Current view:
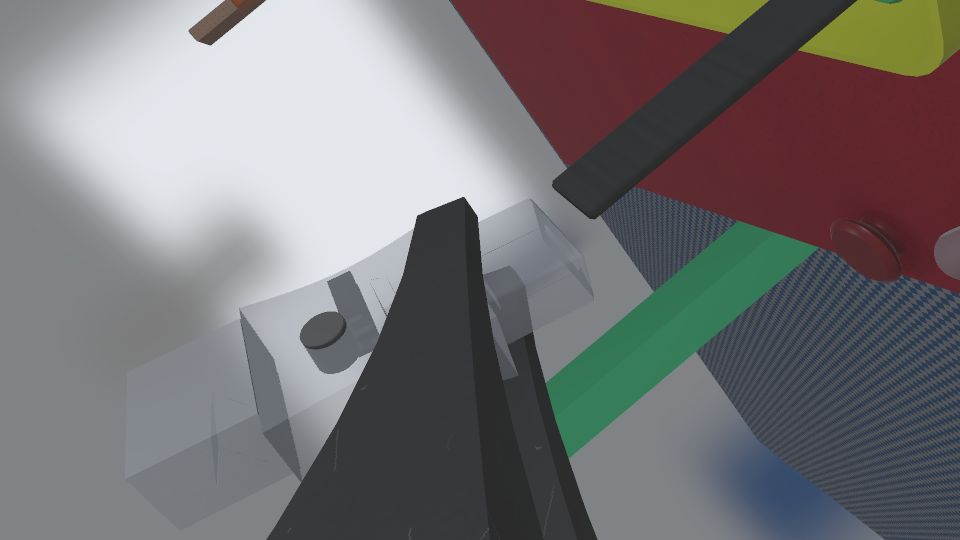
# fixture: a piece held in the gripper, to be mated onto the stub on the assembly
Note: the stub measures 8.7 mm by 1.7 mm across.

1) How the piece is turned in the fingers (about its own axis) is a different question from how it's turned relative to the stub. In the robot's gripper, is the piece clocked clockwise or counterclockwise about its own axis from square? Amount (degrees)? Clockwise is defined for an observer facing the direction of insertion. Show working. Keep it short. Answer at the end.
Across its leading end, its midline runs from [555, 223] to [567, 269]
Square in the fingers, that would run from [555, 223] to [567, 269]
So it's rolled about 0°
Final answer: 0 degrees

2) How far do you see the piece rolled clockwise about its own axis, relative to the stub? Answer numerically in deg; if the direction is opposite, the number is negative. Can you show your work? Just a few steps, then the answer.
Across its leading end, its midline runs from [555, 223] to [567, 269]
Matched to the stub, that would run from [556, 224] to [566, 267]
So it's rolled about 5° counterclockwise
Final answer: -5

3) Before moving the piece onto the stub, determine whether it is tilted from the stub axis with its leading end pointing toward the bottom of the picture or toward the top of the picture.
Down

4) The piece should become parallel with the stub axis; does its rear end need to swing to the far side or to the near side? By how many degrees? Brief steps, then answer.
If it were straight, the piece would be seen about 82° from end-on
It's seen about 76° from end-on
Its rear end leans 82 - 76 = 6° to the near side, so its leading end points to the far side
Final answer: Far side, 6 degrees

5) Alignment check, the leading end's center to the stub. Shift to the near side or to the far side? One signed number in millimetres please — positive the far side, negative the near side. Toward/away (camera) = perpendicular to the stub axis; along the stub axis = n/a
-0.6
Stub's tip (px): [570, 201]
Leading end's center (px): [561, 246]
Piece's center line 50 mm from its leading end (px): [164, 442]
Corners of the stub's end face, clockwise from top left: [551, 184], [588, 215], [590, 219], [554, 189]
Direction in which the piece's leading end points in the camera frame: [0.89, -0.44, 0.11]
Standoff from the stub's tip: 4.1 mm
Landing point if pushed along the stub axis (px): [588, 224]
